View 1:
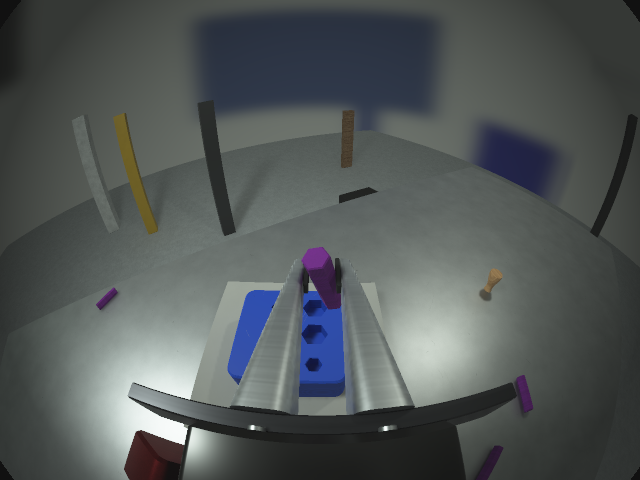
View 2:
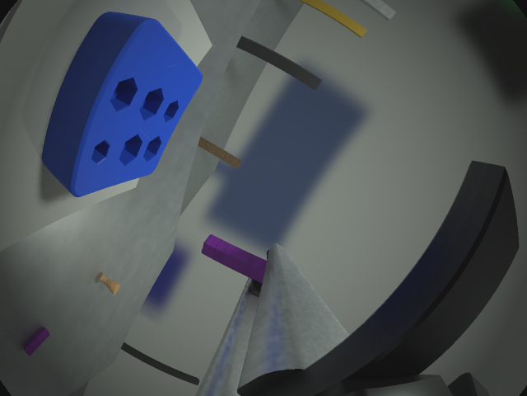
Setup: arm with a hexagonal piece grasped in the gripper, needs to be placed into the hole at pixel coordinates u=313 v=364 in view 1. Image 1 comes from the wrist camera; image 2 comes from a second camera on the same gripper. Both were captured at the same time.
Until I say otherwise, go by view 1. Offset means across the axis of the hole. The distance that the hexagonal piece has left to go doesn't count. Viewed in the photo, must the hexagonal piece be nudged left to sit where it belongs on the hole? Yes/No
Yes
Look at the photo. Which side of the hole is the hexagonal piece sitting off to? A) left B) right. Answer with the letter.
B
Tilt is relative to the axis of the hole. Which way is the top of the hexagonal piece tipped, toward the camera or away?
toward
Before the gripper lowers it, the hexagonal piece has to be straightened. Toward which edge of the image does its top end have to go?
Right
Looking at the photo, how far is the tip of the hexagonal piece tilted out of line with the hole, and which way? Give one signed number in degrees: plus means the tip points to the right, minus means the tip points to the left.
12°
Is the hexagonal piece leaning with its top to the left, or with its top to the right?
Top to the left
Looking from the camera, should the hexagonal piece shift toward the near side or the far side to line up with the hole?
Near side
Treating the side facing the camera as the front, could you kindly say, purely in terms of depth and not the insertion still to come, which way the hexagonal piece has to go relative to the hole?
Toward the front
